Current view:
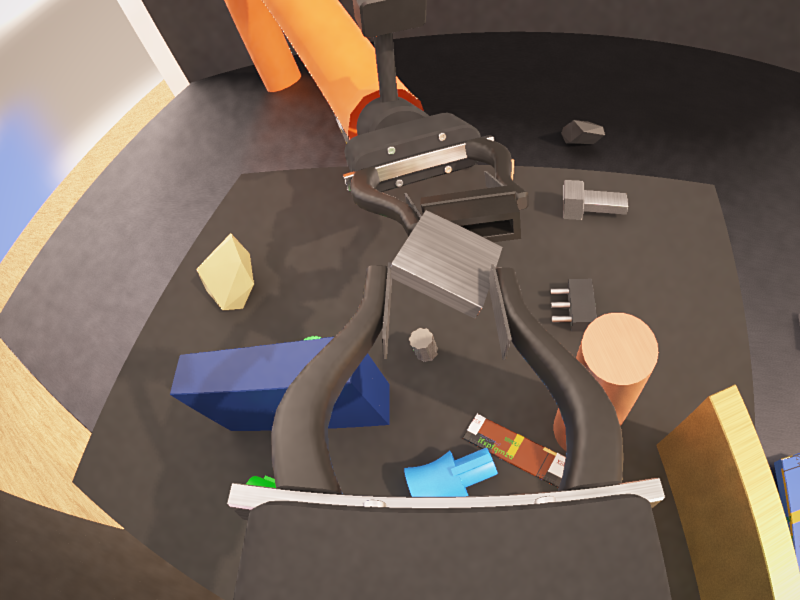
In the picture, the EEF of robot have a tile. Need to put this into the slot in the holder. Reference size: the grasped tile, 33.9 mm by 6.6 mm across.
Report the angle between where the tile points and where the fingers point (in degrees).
20
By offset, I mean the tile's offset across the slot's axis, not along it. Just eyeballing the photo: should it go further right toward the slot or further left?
It should go further right.
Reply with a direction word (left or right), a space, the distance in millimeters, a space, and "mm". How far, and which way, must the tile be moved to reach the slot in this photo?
right 5.2 mm
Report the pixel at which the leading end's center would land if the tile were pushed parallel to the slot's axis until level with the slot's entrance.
(459, 221)
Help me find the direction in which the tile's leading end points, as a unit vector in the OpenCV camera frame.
[0.36, -0.65, 0.67]
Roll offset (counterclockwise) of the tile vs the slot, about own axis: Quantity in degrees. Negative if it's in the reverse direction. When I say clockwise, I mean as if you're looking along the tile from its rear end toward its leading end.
-28
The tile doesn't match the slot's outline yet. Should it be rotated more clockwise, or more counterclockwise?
It should be rotated more counterclockwise.
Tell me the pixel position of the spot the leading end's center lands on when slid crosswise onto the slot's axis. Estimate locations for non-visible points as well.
(476, 244)
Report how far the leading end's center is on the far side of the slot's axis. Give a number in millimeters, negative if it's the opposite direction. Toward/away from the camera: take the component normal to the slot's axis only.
-6.0
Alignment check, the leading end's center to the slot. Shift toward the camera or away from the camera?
away
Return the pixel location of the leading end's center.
(461, 234)
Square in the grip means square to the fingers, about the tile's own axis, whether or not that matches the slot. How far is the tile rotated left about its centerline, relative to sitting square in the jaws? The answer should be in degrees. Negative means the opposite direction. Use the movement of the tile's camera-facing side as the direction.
-16
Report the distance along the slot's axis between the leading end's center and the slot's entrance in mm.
10.3 mm
